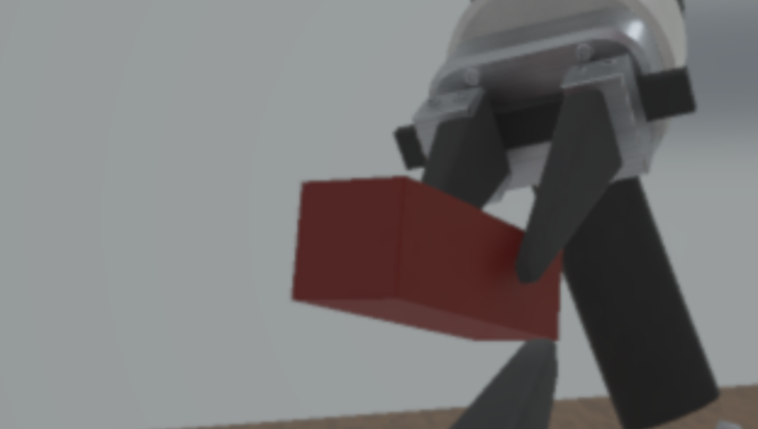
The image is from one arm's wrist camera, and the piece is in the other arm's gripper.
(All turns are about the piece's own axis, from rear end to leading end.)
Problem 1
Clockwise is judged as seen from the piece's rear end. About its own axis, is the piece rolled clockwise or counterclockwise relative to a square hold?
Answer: Counterclockwise
